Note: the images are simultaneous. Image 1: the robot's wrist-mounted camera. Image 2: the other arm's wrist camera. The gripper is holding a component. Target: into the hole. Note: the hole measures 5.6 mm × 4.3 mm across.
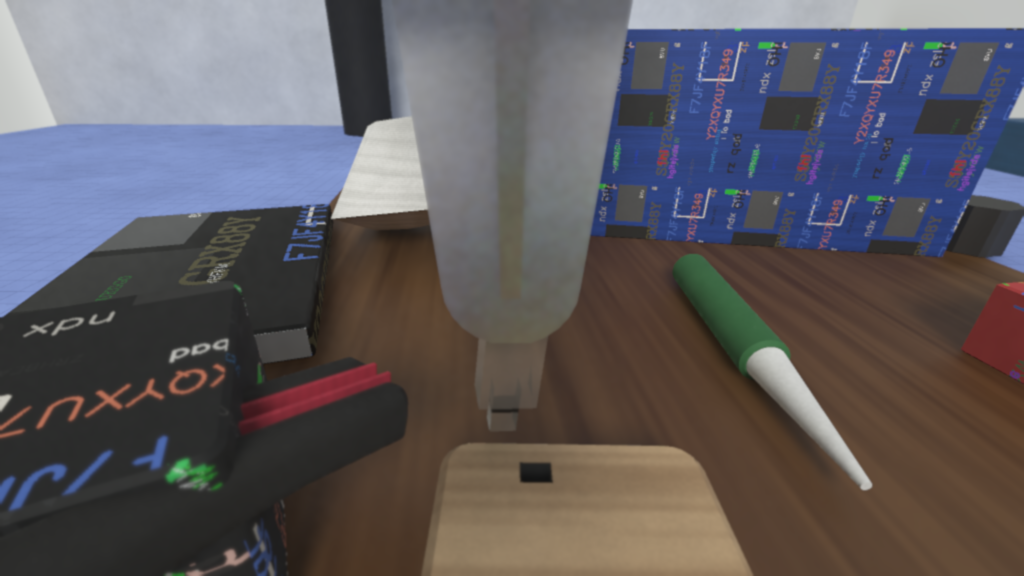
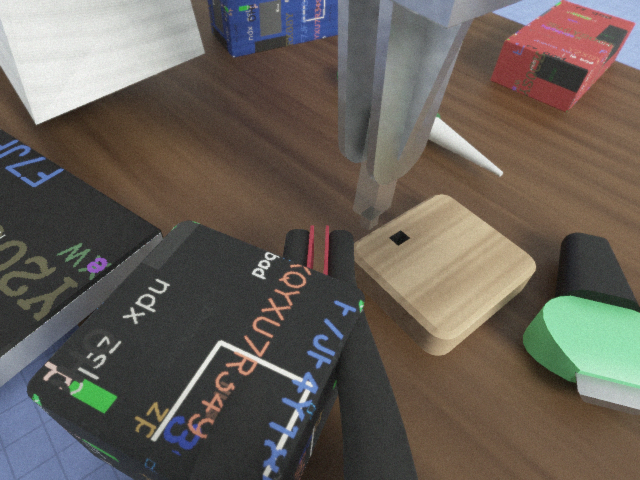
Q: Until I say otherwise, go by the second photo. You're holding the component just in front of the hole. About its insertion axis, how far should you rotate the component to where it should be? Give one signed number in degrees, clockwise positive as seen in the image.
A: +10°
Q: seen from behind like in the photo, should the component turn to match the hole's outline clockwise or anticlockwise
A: clockwise
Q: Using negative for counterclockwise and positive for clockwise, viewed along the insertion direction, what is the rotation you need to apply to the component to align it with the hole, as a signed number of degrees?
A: +10°
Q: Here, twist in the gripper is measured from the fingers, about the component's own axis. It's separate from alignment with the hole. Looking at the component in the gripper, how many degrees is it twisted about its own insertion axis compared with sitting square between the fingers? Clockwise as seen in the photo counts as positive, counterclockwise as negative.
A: -10°
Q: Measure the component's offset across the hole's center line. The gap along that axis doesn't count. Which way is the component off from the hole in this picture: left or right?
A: left
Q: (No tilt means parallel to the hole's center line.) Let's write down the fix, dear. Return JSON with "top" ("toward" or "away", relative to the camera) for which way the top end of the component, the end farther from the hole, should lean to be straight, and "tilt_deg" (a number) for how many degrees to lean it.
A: {"top": "toward", "tilt_deg": 6}
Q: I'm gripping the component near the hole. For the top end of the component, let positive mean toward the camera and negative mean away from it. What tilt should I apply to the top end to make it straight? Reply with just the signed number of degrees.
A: 6
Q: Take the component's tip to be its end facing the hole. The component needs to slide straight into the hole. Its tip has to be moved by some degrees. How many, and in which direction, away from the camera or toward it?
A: 6 degrees, away from the camera.
